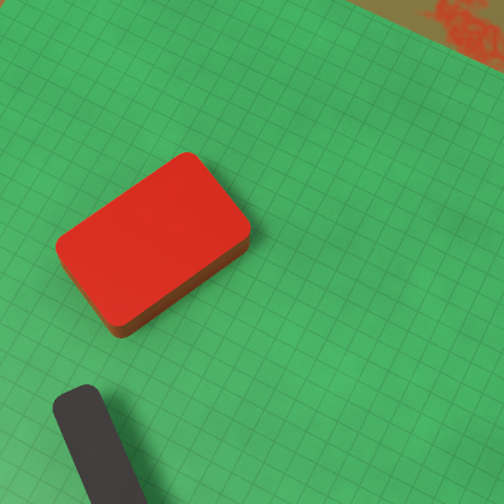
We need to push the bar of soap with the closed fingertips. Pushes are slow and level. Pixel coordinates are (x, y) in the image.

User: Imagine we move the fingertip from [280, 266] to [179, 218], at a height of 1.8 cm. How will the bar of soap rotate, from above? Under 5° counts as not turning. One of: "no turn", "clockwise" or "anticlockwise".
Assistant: anticlockwise
